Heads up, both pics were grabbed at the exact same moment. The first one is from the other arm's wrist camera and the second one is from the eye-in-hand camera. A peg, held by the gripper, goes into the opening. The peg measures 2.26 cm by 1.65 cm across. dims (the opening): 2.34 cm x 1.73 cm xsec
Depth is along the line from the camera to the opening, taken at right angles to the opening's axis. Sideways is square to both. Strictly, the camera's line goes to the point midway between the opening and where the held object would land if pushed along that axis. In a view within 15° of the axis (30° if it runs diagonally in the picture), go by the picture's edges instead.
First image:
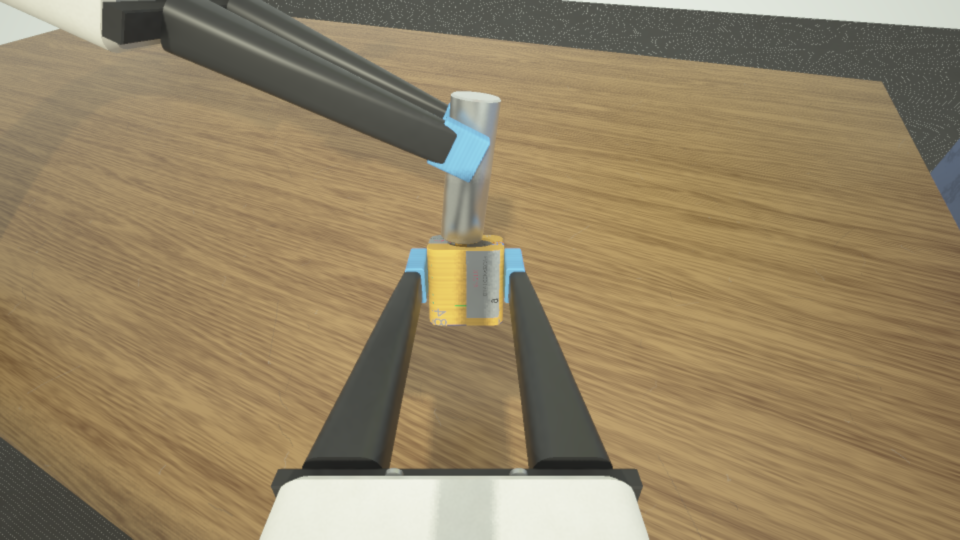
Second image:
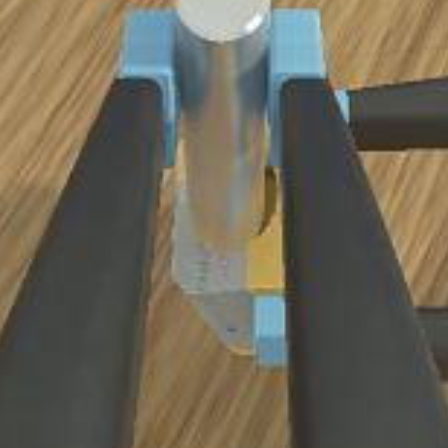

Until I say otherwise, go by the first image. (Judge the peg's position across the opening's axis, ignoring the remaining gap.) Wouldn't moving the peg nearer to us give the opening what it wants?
Yes
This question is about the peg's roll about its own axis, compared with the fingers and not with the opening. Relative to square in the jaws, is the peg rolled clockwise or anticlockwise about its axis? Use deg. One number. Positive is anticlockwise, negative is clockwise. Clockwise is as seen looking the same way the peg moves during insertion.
0
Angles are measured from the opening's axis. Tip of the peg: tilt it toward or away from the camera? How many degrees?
Toward, 15°
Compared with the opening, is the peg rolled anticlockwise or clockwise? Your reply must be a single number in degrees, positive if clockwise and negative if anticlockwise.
-1
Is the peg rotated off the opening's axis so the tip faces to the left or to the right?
Left
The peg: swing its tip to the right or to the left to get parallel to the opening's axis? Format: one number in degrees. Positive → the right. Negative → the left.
6
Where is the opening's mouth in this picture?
(470, 242)
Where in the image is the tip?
(461, 237)
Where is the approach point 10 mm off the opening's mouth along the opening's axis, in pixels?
(470, 223)
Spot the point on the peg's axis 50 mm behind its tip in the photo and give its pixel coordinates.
(471, 146)
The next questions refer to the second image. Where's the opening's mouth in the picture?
(237, 190)
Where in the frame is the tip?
(225, 208)
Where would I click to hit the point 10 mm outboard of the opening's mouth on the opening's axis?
(225, 171)
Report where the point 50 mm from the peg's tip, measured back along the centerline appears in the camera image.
(223, 68)
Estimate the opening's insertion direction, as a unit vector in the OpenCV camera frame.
[0.24, 0.52, 0.82]
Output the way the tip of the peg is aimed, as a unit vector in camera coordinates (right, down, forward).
[-0.01, 0.62, 0.78]
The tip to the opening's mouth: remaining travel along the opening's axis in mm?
2.2 mm
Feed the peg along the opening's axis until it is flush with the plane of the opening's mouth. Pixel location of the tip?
(228, 213)
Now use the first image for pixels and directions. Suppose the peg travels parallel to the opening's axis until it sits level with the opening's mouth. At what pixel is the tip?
(461, 241)
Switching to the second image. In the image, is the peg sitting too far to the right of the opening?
No
